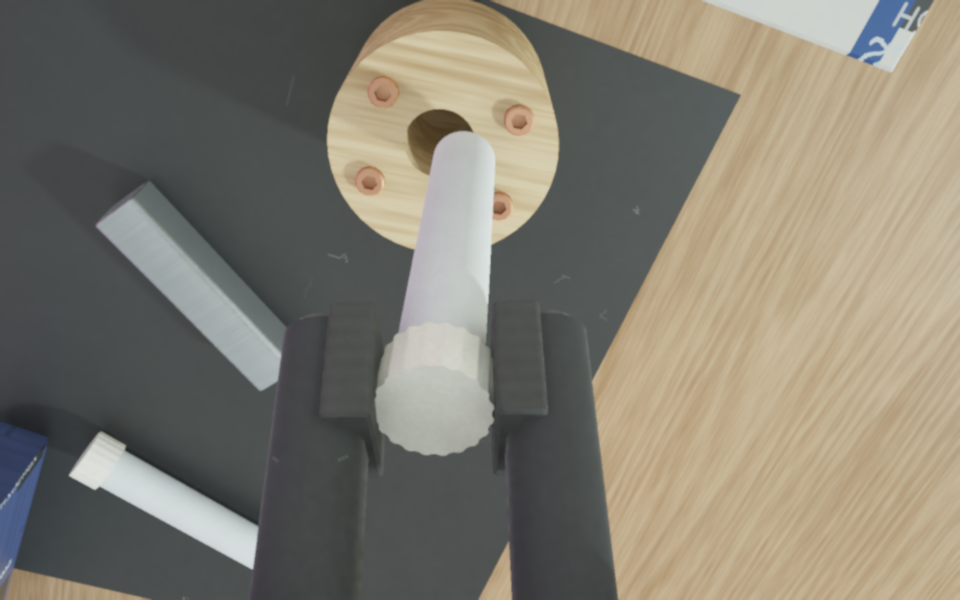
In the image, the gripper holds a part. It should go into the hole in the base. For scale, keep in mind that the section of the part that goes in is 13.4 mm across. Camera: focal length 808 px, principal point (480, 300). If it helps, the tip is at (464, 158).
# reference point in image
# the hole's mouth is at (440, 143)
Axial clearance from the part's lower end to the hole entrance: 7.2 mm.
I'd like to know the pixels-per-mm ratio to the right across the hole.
4.5
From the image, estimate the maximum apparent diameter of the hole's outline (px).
72 px
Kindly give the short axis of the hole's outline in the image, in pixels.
68 px
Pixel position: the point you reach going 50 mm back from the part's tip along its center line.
(448, 286)
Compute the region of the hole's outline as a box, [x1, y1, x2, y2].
[404, 108, 475, 177]
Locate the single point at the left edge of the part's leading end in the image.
(437, 155)
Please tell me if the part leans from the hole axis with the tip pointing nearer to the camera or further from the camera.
nearer
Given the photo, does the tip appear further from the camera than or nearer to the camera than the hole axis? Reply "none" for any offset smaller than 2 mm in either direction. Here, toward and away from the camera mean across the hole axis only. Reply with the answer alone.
none
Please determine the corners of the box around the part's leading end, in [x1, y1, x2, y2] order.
[436, 132, 491, 183]
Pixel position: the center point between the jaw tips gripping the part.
(436, 339)
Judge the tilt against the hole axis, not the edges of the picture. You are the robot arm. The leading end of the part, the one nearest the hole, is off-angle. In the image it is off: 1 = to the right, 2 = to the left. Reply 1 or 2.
1
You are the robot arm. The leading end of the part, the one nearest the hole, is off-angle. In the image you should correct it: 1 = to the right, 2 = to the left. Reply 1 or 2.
2
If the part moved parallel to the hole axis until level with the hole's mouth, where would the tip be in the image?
(464, 147)
